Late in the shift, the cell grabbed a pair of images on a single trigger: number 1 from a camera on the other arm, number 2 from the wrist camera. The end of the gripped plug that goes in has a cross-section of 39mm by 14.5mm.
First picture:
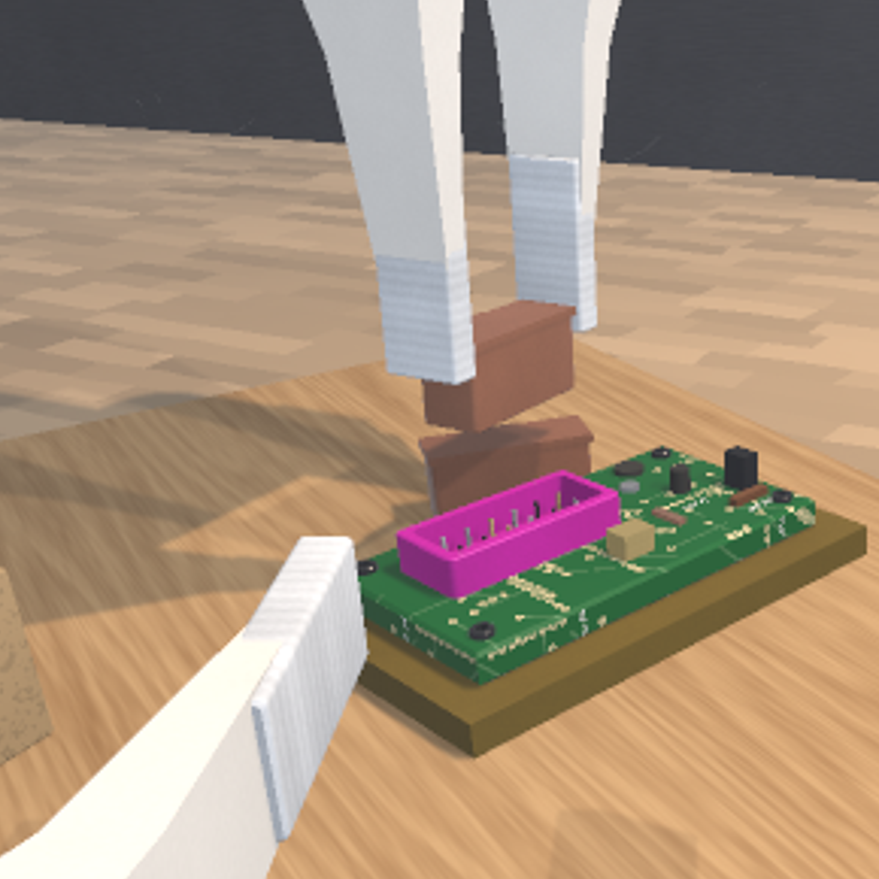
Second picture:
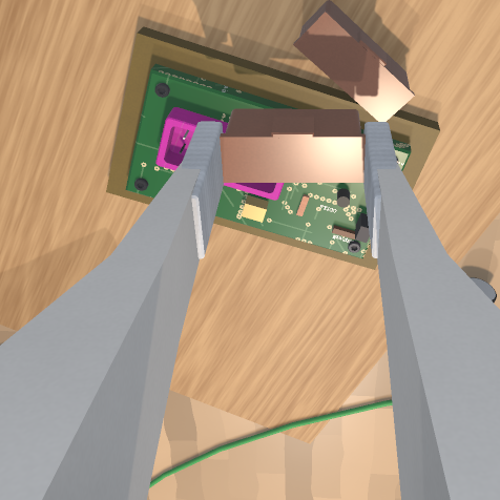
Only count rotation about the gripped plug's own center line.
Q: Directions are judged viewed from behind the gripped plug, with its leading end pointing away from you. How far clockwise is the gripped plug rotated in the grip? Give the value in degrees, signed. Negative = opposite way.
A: 0
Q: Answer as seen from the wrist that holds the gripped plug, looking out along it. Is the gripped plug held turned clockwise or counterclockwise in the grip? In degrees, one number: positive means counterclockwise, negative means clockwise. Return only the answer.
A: 0
